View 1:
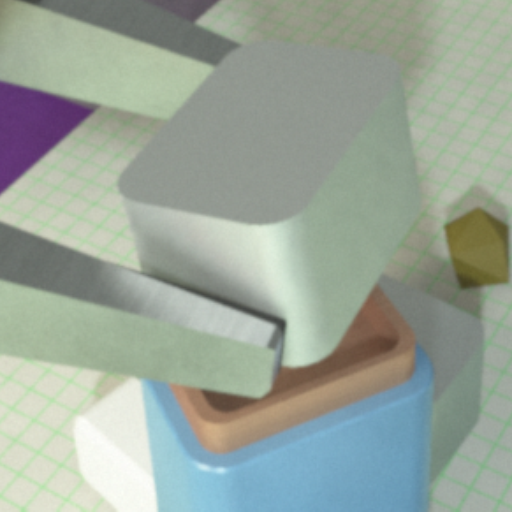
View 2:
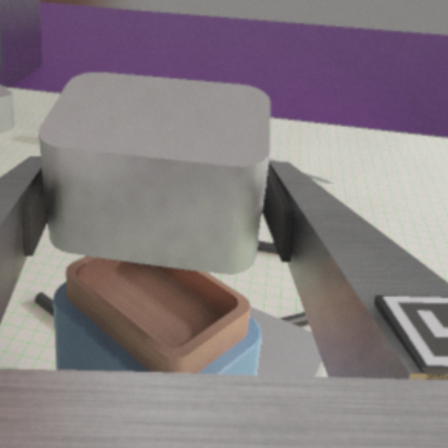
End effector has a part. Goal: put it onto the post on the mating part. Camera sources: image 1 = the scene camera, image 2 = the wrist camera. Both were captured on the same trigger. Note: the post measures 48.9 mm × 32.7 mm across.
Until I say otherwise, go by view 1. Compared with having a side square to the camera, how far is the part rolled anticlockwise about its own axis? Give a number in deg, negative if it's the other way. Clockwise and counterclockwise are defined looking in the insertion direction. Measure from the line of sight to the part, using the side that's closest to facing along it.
-35
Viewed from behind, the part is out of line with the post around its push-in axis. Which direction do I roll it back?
Clockwise
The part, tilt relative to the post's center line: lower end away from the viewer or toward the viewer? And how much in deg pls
4 deg toward
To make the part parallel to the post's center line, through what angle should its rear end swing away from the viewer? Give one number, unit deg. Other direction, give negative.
-4
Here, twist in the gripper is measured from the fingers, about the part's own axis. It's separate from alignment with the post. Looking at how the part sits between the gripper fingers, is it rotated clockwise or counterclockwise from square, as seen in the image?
Clockwise
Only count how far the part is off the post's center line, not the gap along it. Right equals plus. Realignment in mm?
-2.6 mm
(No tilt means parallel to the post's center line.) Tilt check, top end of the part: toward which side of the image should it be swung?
Right
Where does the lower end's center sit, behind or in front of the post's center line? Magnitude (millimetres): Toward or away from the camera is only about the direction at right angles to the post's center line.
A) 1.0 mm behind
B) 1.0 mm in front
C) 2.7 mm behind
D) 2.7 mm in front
B
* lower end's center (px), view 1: [292, 257]
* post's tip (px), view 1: [282, 332]
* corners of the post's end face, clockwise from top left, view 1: [146, 320], [349, 247], [424, 345], [206, 431]
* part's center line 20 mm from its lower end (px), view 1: [274, 178]
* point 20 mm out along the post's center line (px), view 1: [279, 262]
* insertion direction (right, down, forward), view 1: [0.06, 0.84, 0.54]
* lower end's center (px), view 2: [157, 214]
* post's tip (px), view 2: [154, 285]
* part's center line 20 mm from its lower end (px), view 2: [158, 155]
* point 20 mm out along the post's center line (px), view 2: [156, 226]
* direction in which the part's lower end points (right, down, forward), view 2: [-0.01, 0.87, 0.49]
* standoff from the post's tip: 22.1 mm
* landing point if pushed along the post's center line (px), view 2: [155, 279]
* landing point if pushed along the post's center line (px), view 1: [295, 336]
